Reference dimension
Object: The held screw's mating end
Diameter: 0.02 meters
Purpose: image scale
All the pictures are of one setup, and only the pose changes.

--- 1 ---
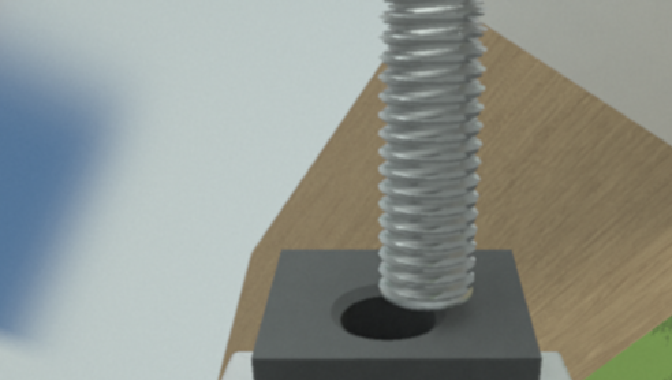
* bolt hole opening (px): [388, 310]

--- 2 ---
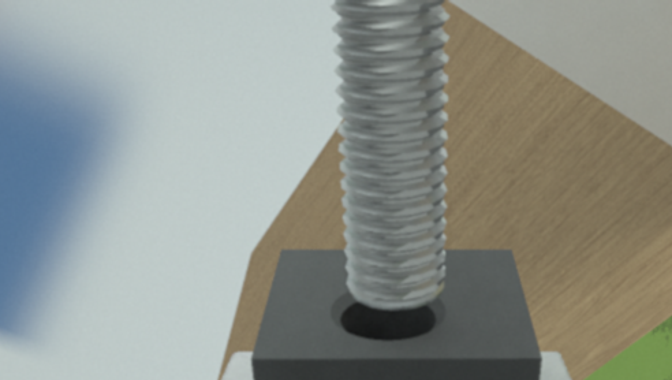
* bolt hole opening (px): [388, 310]

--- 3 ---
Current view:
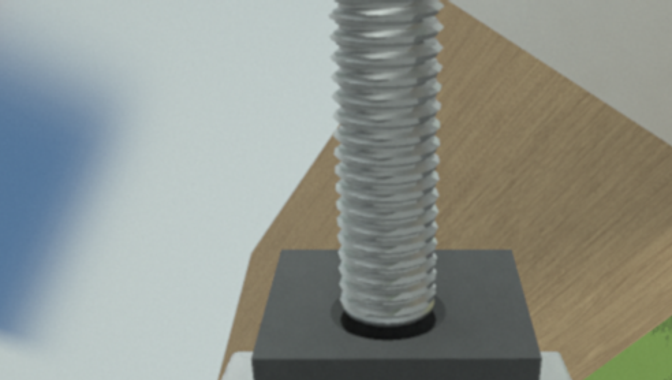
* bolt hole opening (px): [388, 310]
